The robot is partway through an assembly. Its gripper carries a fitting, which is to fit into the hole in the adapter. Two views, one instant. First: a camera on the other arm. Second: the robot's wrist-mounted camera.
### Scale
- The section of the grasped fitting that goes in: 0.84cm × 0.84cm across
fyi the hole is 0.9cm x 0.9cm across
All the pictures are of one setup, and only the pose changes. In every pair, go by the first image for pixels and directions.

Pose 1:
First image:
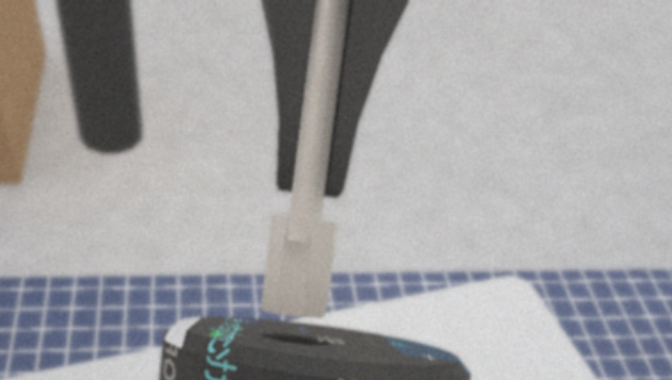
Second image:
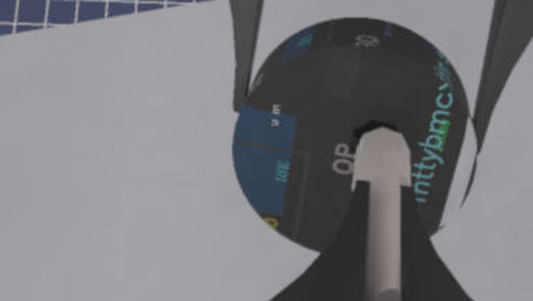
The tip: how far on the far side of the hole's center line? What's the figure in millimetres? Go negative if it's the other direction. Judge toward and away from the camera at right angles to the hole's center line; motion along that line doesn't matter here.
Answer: -1
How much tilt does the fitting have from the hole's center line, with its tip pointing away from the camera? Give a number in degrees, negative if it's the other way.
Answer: 0
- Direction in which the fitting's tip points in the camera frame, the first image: [-0.12, 0.98, 0.15]

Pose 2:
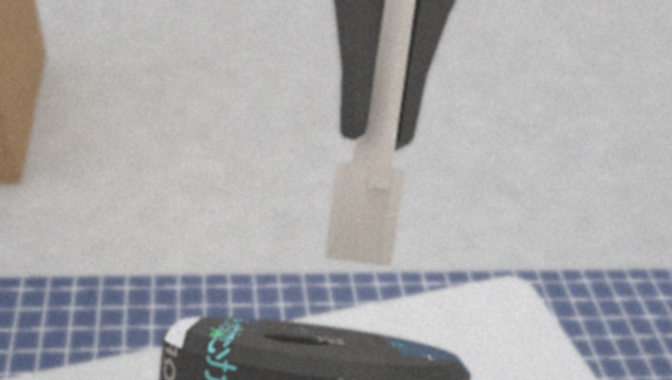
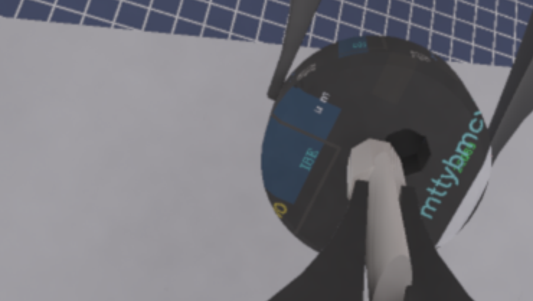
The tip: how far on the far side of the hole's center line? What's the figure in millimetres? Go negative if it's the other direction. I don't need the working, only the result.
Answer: 1
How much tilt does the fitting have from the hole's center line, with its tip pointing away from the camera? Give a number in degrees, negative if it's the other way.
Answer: 0
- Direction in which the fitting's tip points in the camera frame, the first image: [-0.12, 0.98, 0.15]

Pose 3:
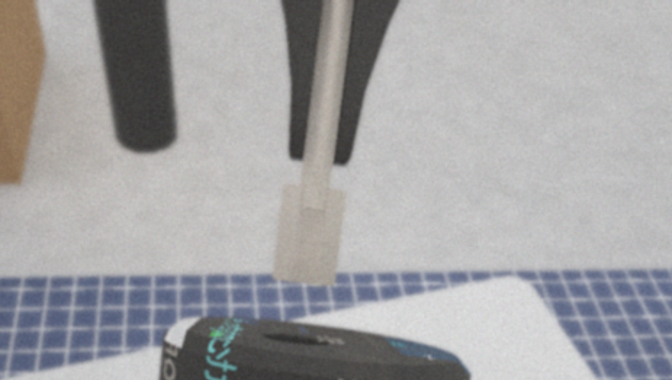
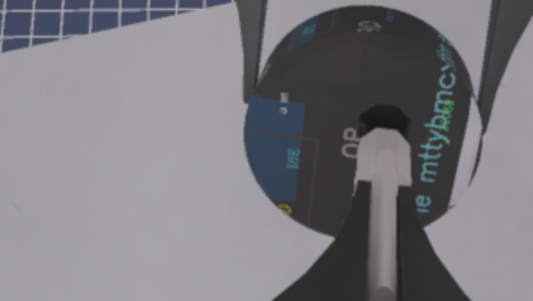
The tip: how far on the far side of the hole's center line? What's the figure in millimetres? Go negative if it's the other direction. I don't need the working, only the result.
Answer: 0
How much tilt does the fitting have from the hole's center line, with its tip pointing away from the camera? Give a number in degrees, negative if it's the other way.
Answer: 0
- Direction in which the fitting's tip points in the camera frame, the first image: [-0.12, 0.98, 0.15]

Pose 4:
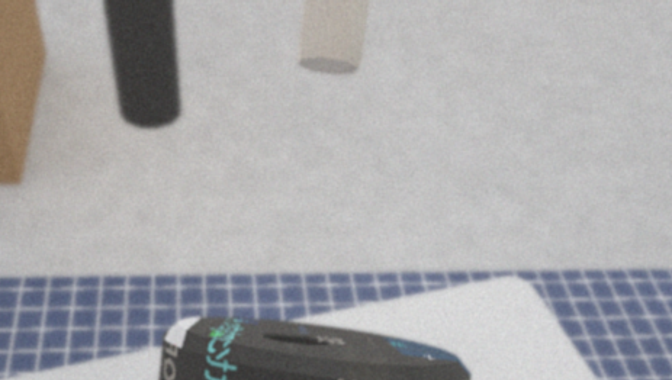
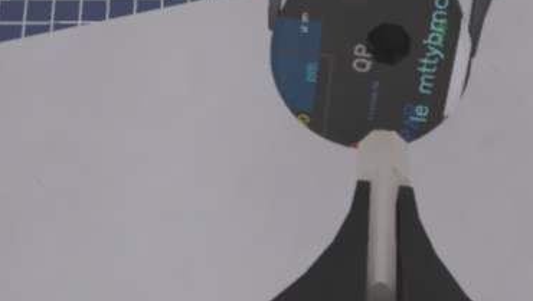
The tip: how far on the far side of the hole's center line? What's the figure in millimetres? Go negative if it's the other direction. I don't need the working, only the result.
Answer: 6
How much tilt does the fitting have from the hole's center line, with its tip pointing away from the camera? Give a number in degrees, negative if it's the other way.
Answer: 0
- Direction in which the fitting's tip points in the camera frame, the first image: [-0.12, 0.98, 0.15]

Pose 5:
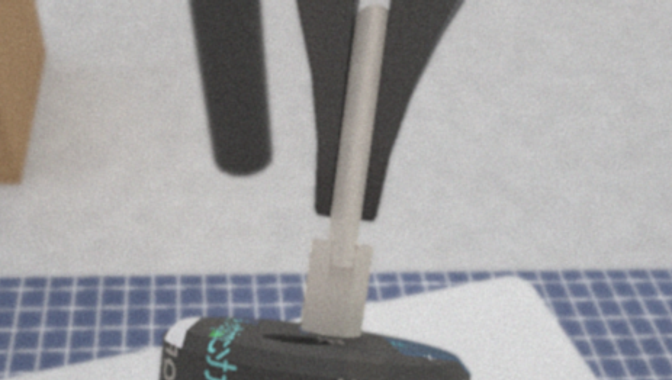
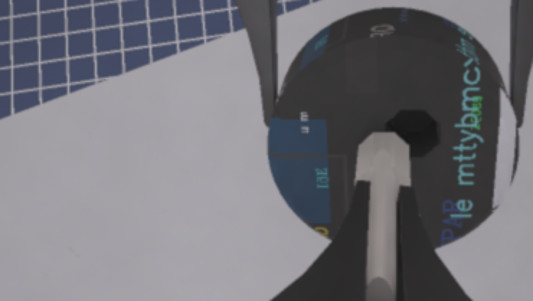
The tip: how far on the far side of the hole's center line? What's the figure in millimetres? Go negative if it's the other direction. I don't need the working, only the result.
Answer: 3
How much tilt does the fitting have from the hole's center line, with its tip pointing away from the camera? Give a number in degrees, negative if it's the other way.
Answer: 3
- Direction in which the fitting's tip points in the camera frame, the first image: [-0.12, 0.97, 0.19]
